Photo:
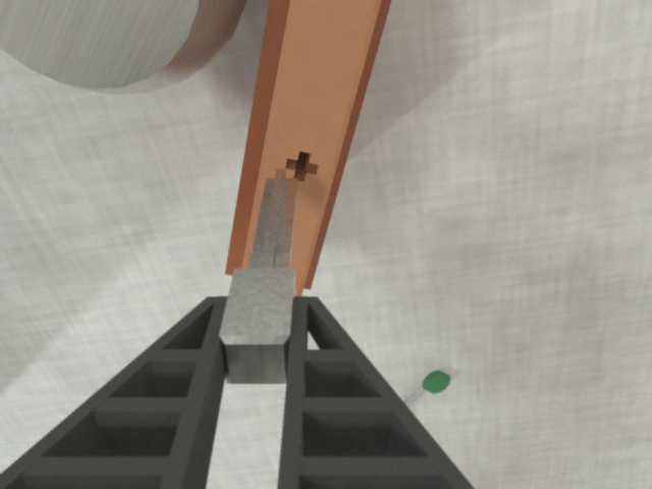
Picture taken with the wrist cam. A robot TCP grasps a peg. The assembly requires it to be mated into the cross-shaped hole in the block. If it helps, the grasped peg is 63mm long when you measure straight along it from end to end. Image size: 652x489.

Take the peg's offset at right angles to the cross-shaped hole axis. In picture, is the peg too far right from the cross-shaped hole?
No
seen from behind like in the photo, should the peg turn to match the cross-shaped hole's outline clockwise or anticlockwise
clockwise
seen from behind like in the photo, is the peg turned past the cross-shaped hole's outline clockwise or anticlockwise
anticlockwise
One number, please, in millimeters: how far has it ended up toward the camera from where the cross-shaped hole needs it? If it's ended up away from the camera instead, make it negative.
+0.6 mm
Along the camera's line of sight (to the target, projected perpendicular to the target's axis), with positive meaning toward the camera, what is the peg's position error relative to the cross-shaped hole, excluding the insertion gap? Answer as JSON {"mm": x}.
{"mm": 0.6}
